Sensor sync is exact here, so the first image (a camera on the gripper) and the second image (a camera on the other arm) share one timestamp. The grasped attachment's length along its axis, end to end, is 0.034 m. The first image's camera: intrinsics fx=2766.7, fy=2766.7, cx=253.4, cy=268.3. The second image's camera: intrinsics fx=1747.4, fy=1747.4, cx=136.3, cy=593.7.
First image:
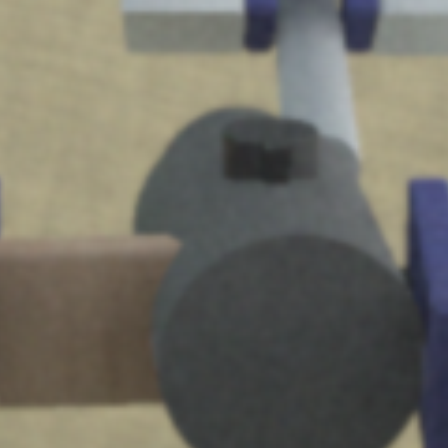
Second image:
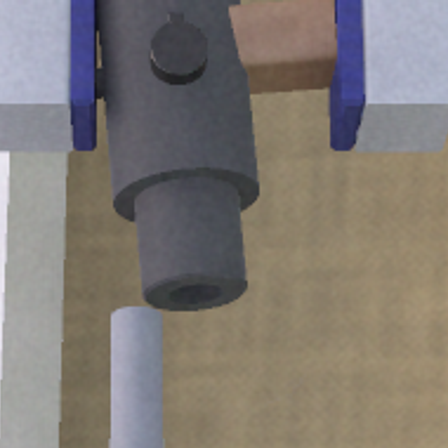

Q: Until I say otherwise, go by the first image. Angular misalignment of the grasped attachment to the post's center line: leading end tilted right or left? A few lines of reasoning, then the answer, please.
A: Leading end at [235, 181]
30 mm back along its center line: [285, 338]
If it were straight, that would be at [240, 375]
The difference has a component of 47.5 px right
At about 18.15 px/mm, that's 47.5 / 18.15 = 2.6 mm
Its tail end leans asin(2.6 / 30) = 5° that way, so its leading end points left
Answer: Left
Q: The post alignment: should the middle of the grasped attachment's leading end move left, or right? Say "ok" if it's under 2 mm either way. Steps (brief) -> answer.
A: Leading end at [235, 181], post at [322, 171]
Gap along the axis ≈ 2.3 mm
Pushed straight on, it lands at [235, 169]
Its miss has a component of 86.7 px left
Scale that way ≈ 15.15 px/mm
Offset = 86.7 / 15.15 = 5.7 mm
Answer: Right
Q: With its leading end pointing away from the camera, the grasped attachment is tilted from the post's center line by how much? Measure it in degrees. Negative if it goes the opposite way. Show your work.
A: If it were straight, the grasped attachment would be seen about 21° from end-on
It's seen about 18° from end-on
Its tail end leans 21 - 18 = 3° towards the camera, so its leading end points away from the camera
Answer: 3
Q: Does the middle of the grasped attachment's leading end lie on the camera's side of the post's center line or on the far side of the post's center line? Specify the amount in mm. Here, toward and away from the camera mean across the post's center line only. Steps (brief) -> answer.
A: The first image: leading end at [235, 181], post at [322, 171]
The second image: leading end at [195, 294], post at [136, 316]
Let g be the gap along the axis, d the offset away from the first image's camera, and s the offset to the right in the first image
s ≈ -5.7 mm
In the first image it looks 0.1 mm out along the axis: 0.35 g + 0.93 d + 0.04 s = 0.1
In the second image it looks 2.2 mm out along the axis: 0.92 g - 0.39 d + 0.03 s = 2.2
Solving: g = 2.4 mm, d = -0.5 mm
Answer: 0.5 mm to the camera's side
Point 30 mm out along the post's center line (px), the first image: [342, 359]
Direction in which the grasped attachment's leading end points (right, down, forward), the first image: [-0.10, -0.32, 0.94]
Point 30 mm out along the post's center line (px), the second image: [136, 44]
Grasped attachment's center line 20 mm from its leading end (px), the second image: [177, 104]
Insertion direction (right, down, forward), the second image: [0.00, 0.97, -0.25]
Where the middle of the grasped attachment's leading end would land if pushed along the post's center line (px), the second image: [195, 316]
